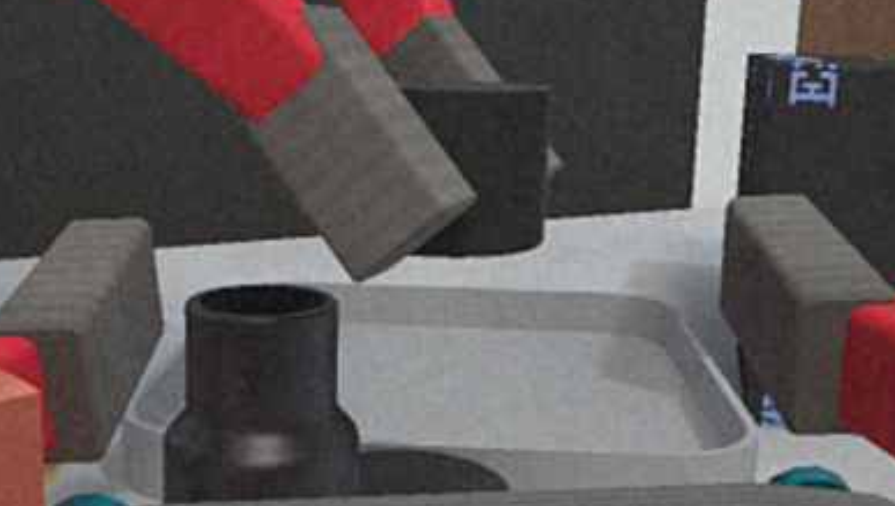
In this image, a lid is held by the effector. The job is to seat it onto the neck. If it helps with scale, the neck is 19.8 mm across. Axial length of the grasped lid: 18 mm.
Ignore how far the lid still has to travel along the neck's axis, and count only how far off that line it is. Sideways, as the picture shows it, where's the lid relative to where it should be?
Too far right
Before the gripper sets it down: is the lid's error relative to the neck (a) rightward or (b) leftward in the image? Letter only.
a
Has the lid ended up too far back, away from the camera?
No
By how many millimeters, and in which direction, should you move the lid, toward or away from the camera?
11.1 mm away from the camera
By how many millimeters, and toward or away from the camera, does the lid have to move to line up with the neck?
11.1 mm away from the camera.
